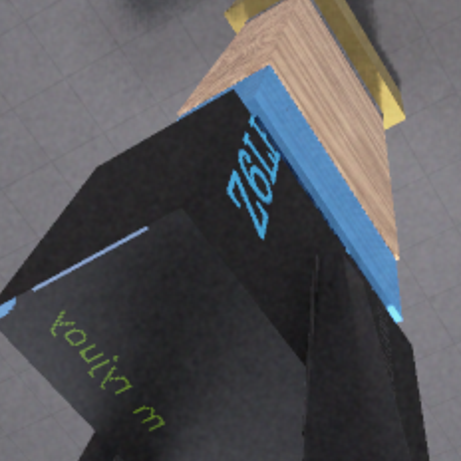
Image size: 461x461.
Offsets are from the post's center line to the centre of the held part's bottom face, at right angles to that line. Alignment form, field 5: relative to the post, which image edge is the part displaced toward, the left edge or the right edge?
Left edge

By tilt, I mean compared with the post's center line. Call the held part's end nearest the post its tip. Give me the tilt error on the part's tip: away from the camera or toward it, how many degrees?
Toward the camera, 2°

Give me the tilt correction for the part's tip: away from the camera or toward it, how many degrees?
Away from the camera, 2°

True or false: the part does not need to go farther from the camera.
False

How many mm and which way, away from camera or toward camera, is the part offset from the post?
3 mm toward the camera.

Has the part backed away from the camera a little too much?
No

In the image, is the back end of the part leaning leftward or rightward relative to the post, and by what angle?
Rightward, 2°
